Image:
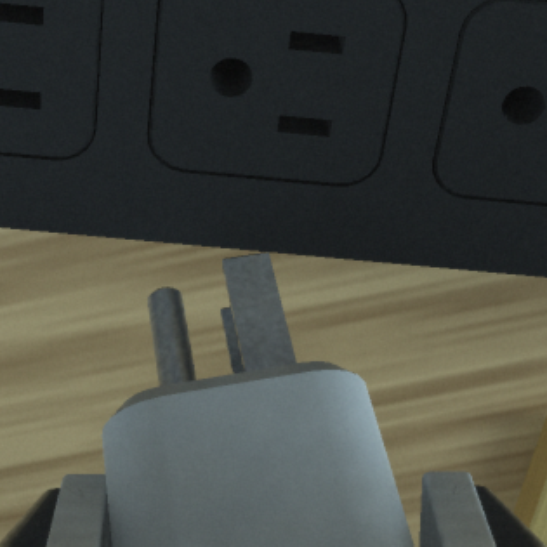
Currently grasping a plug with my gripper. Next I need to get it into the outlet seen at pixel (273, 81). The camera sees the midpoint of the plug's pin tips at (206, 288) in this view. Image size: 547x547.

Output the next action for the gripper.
Swing the plug's rear end 10.6° left and 22.6° toward the camera, pivoting on its tip. Twist it 6.6° clockwise, as seen from its rear end. Shift the plug 9.5 mm right and 25.9 mm toward the camera. Then push it straight in.
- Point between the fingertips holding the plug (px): (266, 519)
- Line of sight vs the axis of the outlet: 25.1°
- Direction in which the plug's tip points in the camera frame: [-0.18, -0.69, 0.70]
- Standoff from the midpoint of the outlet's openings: 11.1 mm
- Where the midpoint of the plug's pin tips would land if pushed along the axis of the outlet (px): (208, 241)
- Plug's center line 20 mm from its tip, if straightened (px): (202, 393)
